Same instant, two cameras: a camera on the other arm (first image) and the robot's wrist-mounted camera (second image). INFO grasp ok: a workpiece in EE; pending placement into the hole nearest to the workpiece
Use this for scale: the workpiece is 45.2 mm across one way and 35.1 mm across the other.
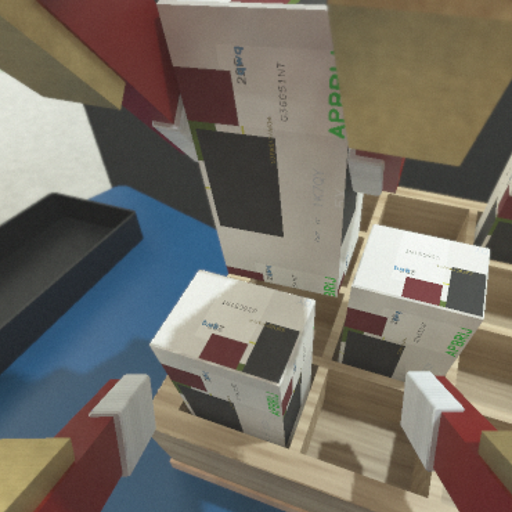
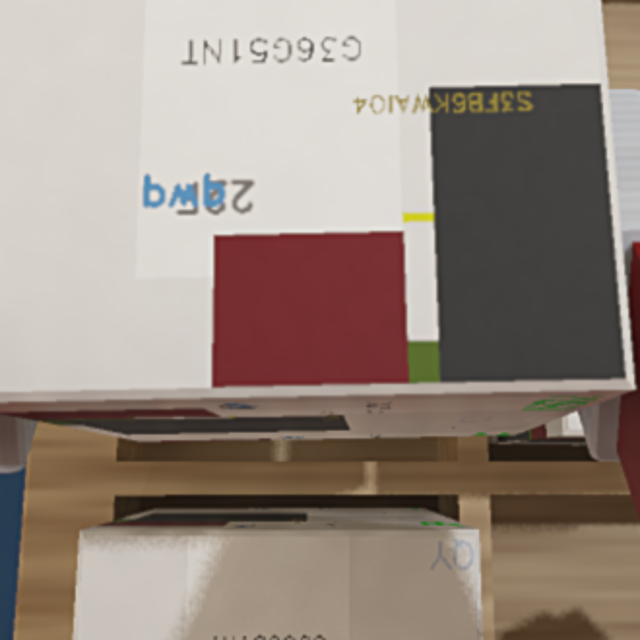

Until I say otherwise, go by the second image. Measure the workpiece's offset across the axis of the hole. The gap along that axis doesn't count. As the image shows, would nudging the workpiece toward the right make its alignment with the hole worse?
Yes
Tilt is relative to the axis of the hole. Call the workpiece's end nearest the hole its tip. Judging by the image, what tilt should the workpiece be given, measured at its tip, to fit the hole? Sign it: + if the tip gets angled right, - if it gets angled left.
-3°
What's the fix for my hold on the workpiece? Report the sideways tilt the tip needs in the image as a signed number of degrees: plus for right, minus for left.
-3°
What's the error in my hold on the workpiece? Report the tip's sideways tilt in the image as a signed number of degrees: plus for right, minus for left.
3°
